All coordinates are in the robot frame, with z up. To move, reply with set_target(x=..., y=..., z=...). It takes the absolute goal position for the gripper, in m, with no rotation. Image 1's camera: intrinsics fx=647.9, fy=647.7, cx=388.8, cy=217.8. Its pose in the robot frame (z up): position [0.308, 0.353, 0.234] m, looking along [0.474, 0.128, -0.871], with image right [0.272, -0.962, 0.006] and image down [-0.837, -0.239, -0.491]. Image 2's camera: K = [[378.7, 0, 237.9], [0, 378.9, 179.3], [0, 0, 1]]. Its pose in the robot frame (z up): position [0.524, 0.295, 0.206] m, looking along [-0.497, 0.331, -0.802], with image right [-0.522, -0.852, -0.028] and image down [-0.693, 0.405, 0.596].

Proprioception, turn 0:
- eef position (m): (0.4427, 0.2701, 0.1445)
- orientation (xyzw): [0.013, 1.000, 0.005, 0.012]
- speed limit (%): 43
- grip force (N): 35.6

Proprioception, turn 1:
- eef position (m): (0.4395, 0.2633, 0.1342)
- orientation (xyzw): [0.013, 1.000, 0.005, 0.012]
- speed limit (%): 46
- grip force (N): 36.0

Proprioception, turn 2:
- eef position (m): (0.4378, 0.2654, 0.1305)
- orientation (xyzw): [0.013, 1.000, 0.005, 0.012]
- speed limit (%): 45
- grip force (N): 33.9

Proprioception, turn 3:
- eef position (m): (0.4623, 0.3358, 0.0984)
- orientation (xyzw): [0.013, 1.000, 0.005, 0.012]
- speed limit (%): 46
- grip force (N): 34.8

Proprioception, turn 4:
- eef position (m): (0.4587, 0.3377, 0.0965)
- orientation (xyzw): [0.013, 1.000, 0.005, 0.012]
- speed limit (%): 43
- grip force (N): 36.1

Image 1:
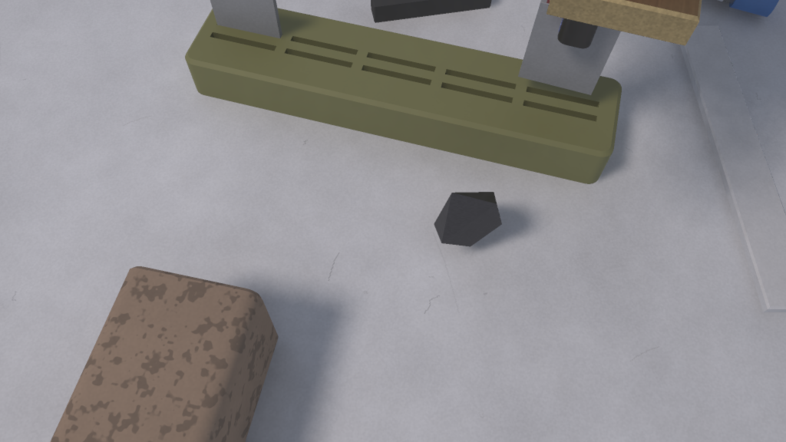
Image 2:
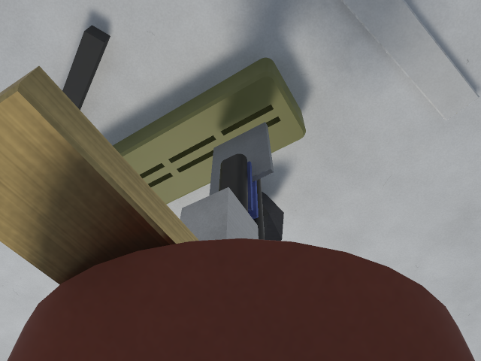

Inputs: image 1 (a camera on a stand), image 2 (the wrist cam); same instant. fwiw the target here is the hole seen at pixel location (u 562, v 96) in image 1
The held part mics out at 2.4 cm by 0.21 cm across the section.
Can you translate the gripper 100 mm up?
set_target(x=0.4587, y=0.3377, z=0.1965)
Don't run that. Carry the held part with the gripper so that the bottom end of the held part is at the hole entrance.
set_target(x=0.4605, y=0.3337, z=0.0893)
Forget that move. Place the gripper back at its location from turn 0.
set_target(x=0.4427, y=0.2701, z=0.1445)
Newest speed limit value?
43%
